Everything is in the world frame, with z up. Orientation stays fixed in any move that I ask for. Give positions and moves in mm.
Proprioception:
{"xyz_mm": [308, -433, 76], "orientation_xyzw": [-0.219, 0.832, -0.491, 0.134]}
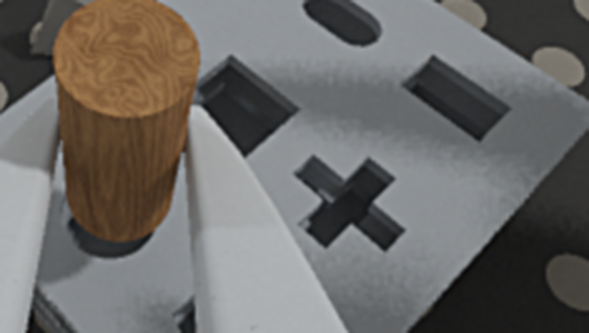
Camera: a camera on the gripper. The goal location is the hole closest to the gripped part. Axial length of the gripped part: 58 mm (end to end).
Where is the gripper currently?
[308, -433, 76]
